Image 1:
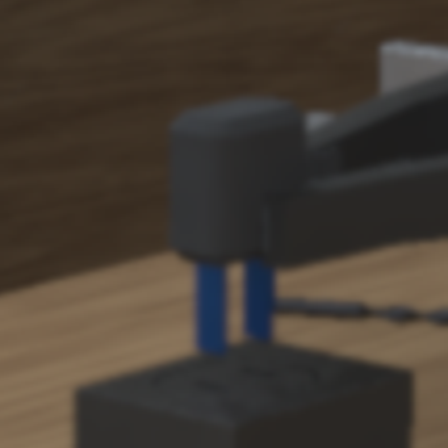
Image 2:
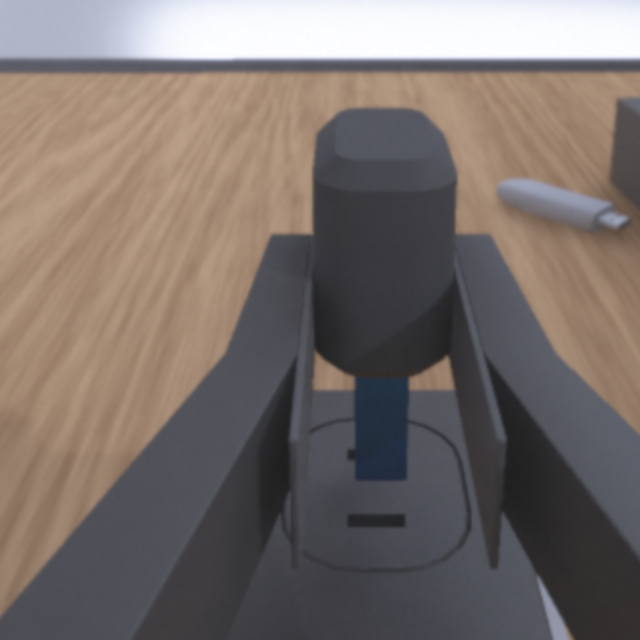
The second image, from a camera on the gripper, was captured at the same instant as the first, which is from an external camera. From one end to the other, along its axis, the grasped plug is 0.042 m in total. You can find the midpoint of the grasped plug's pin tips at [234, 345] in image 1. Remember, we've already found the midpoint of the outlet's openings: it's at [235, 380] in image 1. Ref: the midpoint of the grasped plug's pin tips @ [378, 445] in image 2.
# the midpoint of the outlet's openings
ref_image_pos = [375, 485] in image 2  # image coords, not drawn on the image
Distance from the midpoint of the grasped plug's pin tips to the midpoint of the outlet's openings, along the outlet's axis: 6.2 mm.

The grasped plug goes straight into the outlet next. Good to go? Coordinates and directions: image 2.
Yes. It's lined up and straight, so push it straight in.
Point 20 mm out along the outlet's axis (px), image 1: [237, 269]
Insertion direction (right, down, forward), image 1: [0.04, 0.93, 0.36]
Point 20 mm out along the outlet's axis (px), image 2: [376, 350]
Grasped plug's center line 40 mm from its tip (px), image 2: [382, 150]
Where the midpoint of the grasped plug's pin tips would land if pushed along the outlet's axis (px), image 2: [378, 485]
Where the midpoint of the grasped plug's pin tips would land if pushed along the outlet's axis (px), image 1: [233, 379]
